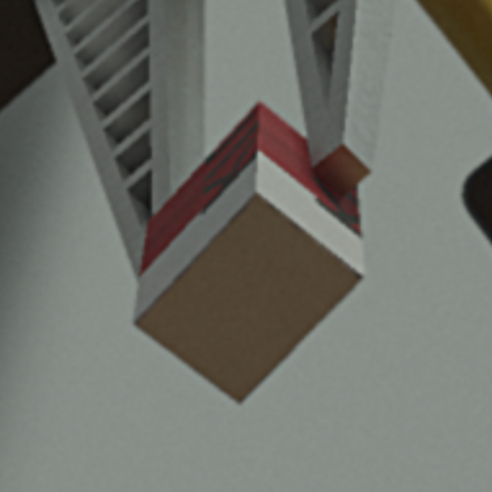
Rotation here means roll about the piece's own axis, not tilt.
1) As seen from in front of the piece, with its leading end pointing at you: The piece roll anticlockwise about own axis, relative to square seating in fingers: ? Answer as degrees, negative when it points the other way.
+7

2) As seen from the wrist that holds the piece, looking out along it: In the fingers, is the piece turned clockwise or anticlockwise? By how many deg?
clockwise, 7°

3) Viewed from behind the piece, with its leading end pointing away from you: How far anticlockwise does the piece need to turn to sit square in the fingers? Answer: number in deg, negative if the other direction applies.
+7

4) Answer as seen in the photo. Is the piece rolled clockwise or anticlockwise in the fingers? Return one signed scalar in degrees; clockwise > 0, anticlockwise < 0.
-7
